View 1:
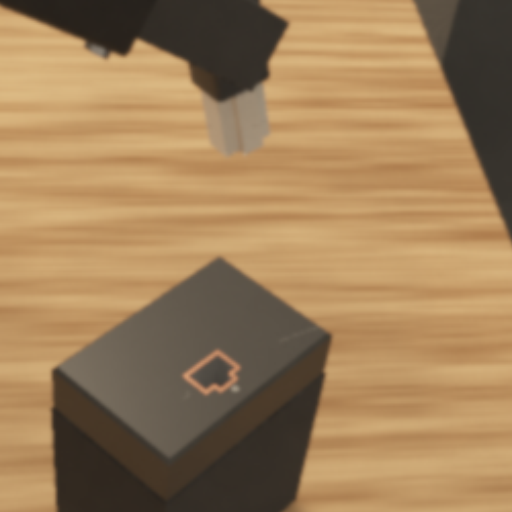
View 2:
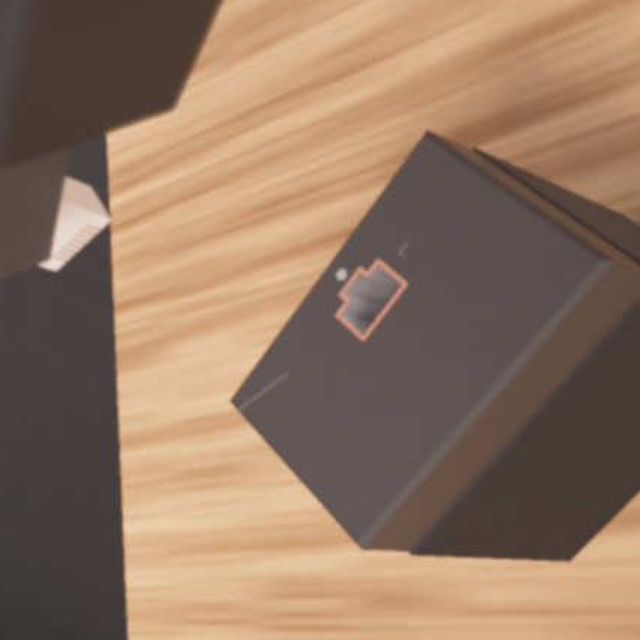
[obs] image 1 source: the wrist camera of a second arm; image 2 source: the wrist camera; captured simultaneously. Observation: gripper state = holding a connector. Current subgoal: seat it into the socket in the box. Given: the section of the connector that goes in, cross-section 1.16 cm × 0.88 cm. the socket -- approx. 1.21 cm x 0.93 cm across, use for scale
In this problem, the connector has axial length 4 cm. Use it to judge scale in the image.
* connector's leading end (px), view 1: [240, 140]
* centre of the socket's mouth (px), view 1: [211, 371]
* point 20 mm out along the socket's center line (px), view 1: [217, 321]
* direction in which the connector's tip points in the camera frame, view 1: [0.13, 0.67, 0.73]
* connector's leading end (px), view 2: [74, 229]
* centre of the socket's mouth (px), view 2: [370, 300]
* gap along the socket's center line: 76.2 mm
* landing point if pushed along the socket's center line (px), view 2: [368, 307]
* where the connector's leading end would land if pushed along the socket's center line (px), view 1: [213, 368]

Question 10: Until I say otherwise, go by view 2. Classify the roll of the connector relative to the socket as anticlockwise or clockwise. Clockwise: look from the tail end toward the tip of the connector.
clockwise

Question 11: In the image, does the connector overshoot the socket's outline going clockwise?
Yes.

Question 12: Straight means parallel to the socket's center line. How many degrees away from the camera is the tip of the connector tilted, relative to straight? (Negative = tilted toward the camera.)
13°

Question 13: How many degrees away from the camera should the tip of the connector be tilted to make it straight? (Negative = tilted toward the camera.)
-13°

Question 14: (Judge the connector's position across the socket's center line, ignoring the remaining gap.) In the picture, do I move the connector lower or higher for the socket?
Move it higher in the picture.

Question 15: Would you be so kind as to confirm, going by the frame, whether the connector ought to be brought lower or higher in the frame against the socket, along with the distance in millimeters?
Higher, 1.4 mm

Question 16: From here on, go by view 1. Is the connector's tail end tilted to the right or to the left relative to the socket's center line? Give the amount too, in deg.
left, 13°
